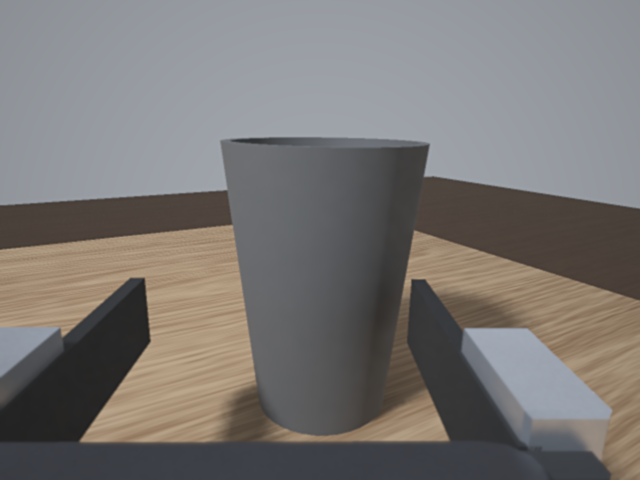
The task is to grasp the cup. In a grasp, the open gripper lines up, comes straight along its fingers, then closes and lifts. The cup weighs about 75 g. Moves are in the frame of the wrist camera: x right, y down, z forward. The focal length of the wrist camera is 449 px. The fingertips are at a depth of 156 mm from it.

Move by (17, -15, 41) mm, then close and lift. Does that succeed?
Yes.

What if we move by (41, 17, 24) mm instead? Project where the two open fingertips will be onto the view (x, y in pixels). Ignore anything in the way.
(274, 342) and (498, 343)

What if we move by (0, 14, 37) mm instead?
(182, 328) and (392, 328)
